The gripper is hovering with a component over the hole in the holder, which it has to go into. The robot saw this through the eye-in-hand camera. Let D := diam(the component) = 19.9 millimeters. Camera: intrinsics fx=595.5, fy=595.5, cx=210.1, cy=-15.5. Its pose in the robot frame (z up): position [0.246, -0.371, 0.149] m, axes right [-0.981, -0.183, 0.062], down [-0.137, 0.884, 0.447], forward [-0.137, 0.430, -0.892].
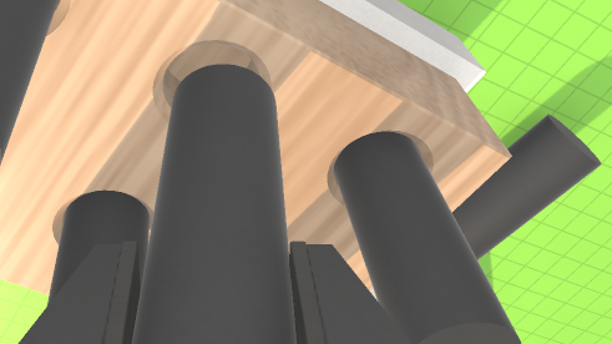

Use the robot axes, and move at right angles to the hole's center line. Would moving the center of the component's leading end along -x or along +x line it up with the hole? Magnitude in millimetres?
1.1 mm +x
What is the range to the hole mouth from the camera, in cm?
12.5 cm
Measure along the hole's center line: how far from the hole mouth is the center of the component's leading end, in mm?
9.1 mm
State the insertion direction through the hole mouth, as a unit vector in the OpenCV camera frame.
[-0.06, -0.45, 0.89]
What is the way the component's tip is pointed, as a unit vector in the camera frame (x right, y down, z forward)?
[0.05, -0.44, 0.90]
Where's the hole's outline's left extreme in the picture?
(162, 96)
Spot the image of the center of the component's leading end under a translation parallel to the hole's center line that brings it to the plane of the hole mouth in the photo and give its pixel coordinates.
(220, 79)
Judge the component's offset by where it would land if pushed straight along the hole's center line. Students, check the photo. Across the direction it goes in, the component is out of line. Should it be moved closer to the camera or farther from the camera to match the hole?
Farther
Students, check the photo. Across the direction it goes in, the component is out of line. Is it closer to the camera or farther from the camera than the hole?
Closer
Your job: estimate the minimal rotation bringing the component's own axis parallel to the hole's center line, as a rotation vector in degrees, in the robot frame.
[1, -6, 0]
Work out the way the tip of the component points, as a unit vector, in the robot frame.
[-0.11, -0.01, -0.99]
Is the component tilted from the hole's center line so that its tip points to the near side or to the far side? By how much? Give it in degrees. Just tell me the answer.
1 deg to the far side
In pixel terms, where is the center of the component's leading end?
(224, 107)
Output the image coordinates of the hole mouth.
(212, 90)
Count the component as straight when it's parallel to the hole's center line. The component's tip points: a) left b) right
b
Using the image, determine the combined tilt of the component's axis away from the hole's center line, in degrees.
6
